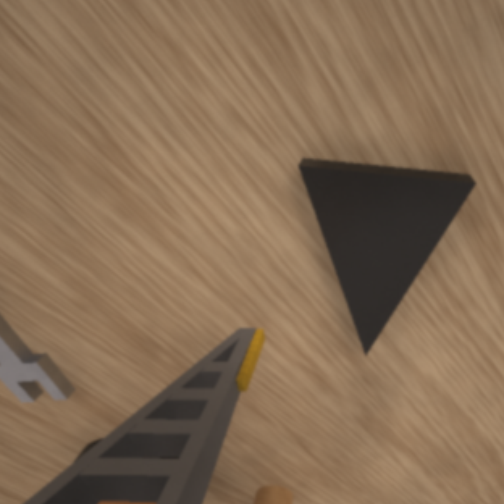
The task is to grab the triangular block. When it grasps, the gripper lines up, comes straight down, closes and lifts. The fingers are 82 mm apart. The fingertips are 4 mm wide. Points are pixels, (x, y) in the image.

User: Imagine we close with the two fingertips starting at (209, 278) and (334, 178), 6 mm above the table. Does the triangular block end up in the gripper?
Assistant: No.
